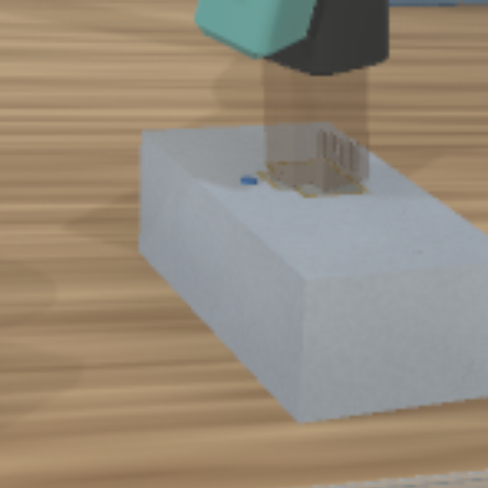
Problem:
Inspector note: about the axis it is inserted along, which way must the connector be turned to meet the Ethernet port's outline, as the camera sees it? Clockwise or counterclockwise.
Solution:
clockwise
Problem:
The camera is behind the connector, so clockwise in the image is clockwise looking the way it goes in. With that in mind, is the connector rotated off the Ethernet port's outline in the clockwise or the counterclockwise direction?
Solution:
It's rotated off in the counterclockwise direction.
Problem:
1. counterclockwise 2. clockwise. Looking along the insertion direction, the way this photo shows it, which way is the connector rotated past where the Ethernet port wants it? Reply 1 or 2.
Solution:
1
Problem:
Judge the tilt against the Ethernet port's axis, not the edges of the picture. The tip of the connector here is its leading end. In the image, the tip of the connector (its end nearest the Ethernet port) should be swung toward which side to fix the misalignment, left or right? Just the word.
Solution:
left
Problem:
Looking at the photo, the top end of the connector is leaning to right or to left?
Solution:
left
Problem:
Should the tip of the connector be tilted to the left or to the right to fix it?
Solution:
The tip should be tilted to the left.
